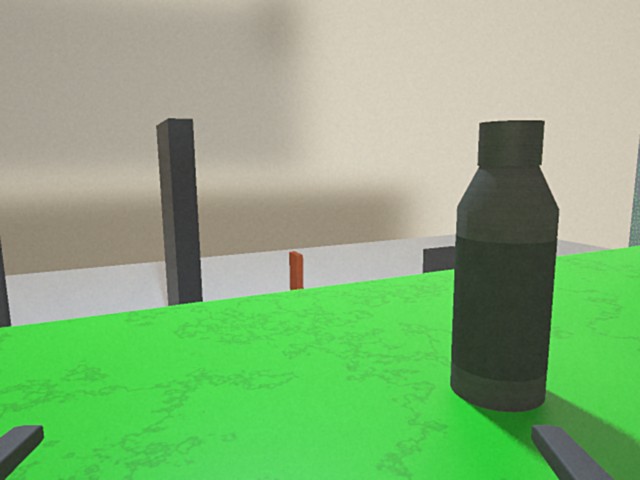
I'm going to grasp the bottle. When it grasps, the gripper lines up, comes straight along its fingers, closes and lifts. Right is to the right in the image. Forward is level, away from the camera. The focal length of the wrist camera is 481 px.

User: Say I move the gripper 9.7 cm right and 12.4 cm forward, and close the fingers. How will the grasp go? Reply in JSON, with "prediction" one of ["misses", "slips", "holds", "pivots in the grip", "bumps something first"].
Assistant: {"prediction": "holds"}

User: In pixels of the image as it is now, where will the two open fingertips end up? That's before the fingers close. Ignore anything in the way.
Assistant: (395, 282) and (623, 281)

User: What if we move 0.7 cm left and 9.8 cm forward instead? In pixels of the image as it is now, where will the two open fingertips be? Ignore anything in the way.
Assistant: (158, 300) and (413, 299)
